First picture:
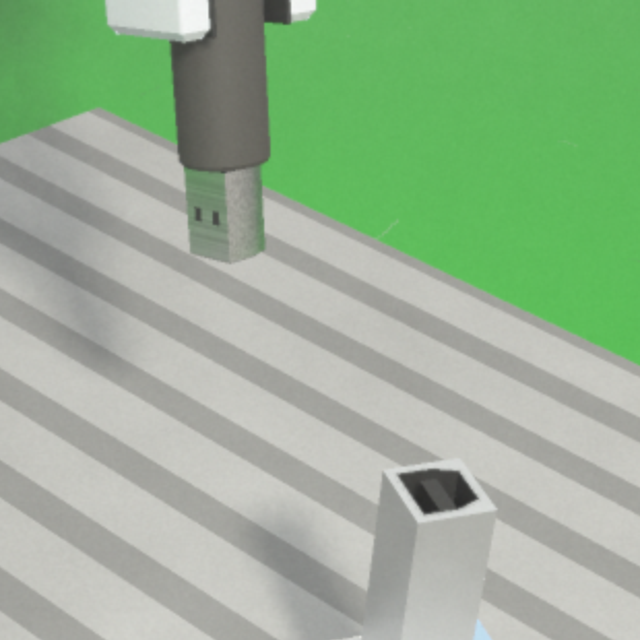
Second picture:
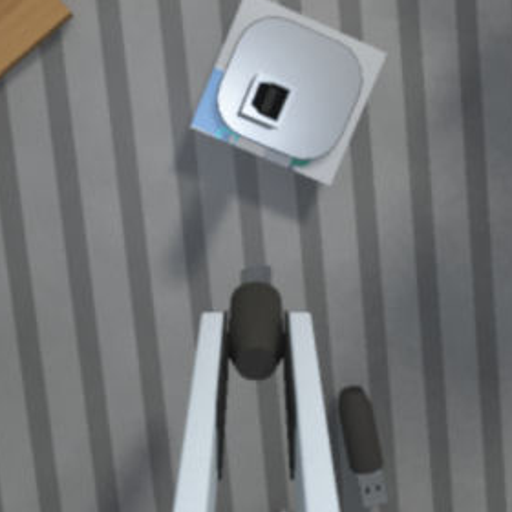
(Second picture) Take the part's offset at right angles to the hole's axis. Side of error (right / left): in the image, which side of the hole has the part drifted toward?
Left
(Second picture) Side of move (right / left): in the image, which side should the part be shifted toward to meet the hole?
Right
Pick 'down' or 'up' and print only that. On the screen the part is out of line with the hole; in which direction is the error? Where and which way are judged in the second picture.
down
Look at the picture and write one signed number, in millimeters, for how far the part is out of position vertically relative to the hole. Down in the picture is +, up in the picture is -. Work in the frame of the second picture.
+44.0 mm
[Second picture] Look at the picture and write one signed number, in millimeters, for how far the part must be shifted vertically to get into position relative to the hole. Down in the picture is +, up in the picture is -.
-44.0 mm
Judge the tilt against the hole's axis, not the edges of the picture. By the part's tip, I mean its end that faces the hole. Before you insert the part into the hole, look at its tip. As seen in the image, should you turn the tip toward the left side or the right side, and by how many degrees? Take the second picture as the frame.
The left side, 4 degrees
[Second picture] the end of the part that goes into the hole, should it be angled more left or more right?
left
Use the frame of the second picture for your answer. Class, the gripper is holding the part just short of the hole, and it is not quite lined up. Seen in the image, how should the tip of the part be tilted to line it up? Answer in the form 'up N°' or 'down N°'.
down 14°
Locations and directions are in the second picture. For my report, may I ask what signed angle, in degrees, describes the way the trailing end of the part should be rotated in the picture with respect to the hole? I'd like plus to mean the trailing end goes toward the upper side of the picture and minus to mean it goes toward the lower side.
+14°
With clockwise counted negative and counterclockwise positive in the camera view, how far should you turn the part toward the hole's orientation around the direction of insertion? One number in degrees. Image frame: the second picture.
-23°
